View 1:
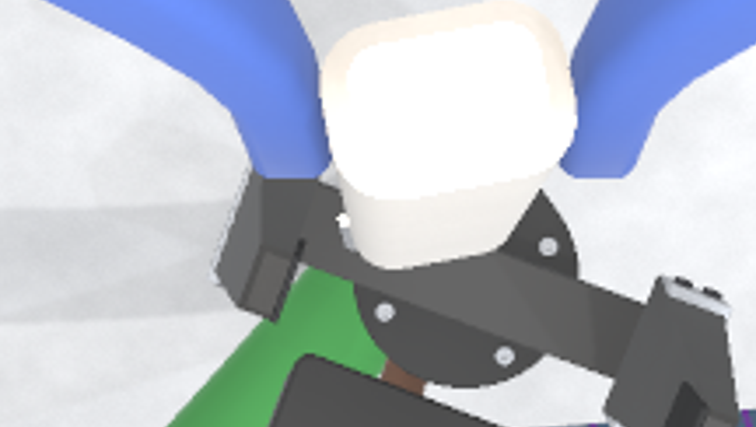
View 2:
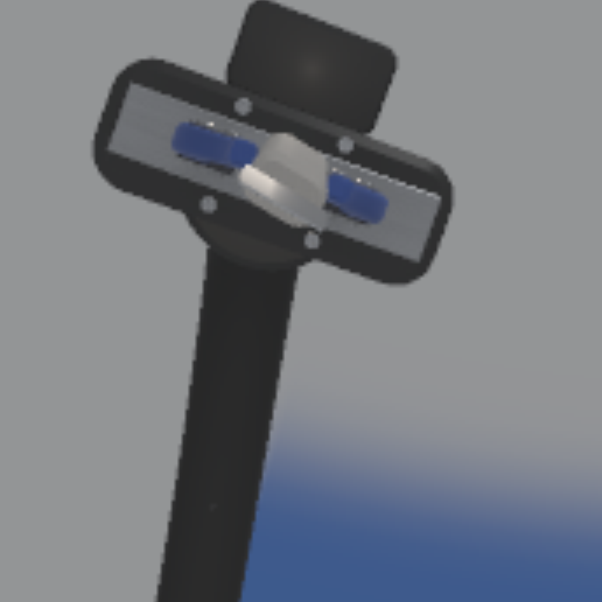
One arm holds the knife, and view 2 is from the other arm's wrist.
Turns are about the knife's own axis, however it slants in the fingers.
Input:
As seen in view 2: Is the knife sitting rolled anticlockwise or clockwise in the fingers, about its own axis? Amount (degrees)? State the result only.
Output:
clockwise, 11°

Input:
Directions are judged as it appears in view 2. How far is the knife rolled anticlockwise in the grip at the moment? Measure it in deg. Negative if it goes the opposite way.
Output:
-11

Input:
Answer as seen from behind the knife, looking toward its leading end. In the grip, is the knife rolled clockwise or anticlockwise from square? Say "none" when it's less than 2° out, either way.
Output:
anticlockwise
